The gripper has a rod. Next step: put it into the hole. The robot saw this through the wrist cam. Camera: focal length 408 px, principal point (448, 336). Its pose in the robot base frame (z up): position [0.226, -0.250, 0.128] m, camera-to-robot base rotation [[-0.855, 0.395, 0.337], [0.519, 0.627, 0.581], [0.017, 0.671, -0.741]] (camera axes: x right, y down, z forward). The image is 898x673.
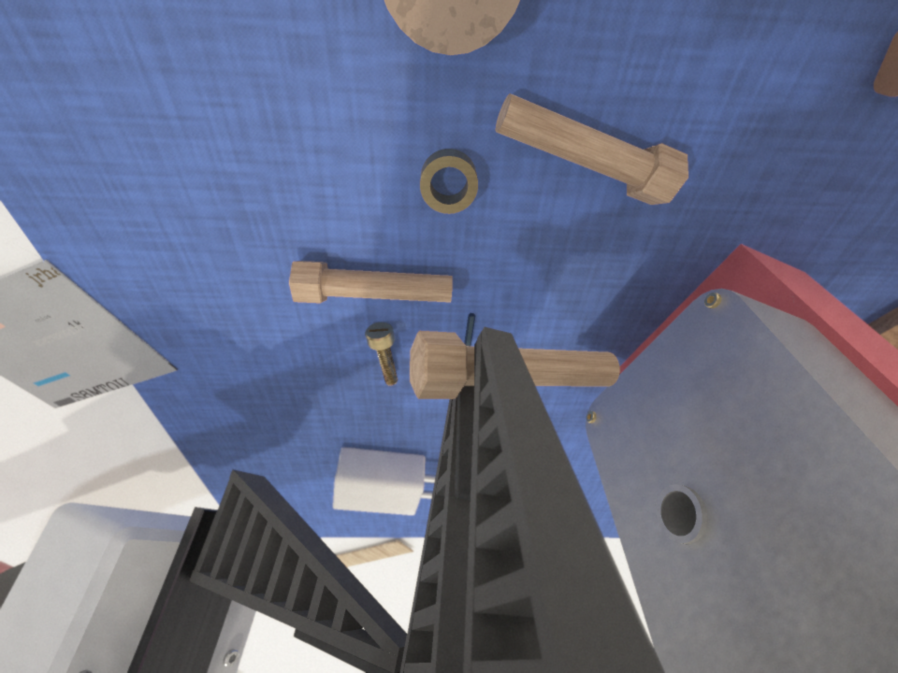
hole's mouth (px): (677, 512)
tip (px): (607, 369)
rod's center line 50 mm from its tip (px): (438, 364)
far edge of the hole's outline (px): (661, 505)
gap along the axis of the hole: 21.7 mm
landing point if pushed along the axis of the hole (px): (667, 387)
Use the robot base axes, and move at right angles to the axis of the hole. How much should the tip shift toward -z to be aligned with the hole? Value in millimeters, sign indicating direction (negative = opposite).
-31.1
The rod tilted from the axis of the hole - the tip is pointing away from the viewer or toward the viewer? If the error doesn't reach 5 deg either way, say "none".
none
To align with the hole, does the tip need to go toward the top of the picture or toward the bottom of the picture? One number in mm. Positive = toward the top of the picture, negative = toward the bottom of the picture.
-32.7
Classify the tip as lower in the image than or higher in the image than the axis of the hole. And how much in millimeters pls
higher, 32.7 mm
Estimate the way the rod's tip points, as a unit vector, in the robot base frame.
[-0.67, 0.71, -0.20]
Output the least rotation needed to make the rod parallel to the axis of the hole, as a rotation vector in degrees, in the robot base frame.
[9, 7, -6]
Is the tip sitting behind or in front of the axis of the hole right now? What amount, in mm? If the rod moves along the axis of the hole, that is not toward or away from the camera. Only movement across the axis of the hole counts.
behind, 10.4 mm
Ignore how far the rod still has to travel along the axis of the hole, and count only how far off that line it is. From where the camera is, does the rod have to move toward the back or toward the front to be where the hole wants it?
front
